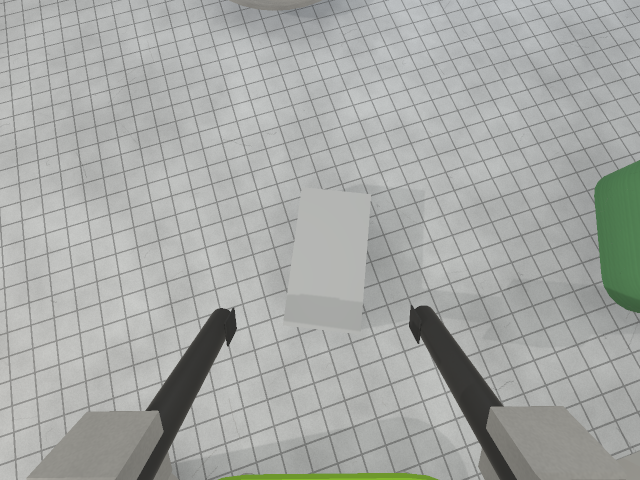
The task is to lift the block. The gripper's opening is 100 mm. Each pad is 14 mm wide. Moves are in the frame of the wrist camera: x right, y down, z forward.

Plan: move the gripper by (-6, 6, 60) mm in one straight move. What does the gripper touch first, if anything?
The table

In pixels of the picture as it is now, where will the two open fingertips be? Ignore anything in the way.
(251, 305) and (377, 303)

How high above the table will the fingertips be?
-15 mm
